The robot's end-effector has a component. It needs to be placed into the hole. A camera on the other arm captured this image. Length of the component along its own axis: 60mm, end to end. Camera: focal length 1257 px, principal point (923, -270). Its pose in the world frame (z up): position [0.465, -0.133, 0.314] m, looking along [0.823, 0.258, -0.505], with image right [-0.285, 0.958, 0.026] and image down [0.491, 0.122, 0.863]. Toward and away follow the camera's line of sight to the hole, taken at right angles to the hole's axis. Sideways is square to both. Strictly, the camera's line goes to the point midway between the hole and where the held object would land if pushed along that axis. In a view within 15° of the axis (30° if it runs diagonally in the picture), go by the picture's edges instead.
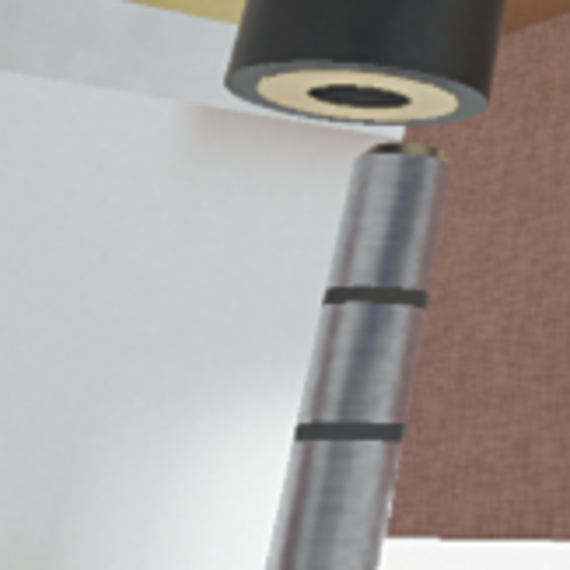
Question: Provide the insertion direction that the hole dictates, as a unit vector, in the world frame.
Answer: [0.00, 0.02, -1.00]
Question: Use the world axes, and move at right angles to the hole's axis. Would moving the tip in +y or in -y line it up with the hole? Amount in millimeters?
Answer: -y, 3.4 mm
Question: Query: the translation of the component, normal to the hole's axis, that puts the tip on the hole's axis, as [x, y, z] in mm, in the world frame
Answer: [-1.7, -3.4, -0.1]
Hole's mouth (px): (360, 96)
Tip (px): (406, 149)
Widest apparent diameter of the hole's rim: 106 px
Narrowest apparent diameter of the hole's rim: 24 px
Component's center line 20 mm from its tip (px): (338, 489)
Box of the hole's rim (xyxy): [306, 83, 411, 108]
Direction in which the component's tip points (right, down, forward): [-0.01, -0.86, 0.51]
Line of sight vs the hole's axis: 77°
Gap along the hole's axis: 2.9 mm
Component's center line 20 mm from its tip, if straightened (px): (338, 489)
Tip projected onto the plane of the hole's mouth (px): (414, 106)
